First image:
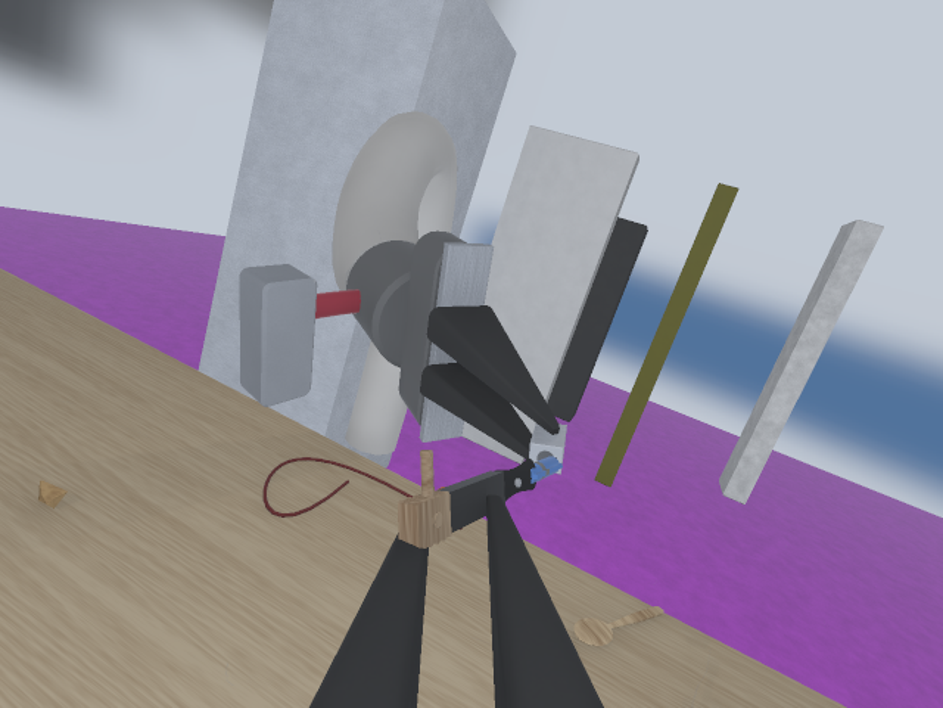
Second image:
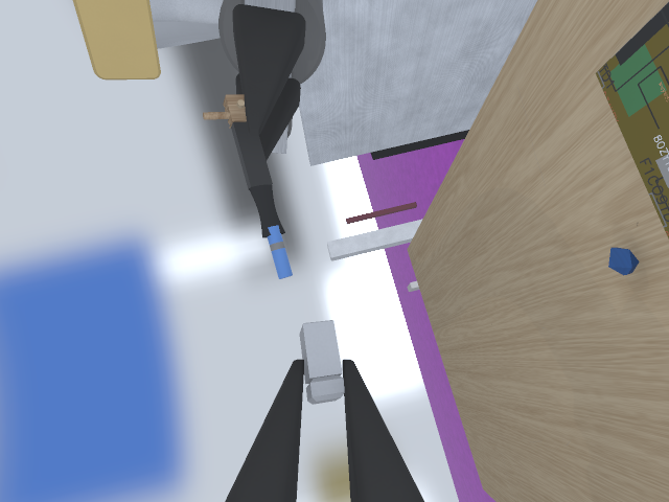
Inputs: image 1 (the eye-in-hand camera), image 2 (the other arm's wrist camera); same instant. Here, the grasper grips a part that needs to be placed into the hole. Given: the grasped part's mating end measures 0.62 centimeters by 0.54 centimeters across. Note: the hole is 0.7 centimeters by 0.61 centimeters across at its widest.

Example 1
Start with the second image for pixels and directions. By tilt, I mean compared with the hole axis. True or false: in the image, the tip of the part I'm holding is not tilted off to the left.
True
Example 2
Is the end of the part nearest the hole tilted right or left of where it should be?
right
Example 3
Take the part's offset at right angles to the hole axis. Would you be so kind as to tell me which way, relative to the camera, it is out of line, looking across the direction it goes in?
Away from the camera
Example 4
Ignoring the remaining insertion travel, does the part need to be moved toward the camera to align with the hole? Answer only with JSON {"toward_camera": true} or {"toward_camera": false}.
{"toward_camera": true}
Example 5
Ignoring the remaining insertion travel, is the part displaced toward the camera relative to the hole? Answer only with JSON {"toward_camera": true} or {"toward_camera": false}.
{"toward_camera": false}
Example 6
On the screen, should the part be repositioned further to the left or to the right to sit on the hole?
It should be repositioned further to the right.
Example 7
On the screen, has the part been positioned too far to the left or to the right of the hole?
It has been positioned too far to the left.
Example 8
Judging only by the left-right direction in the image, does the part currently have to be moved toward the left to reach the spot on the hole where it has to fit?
No
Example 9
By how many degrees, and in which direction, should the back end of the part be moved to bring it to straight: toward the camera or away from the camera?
21°, away from the camera
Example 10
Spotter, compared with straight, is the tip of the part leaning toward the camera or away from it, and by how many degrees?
Away from the camera, 21°
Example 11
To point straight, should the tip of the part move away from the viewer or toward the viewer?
toward
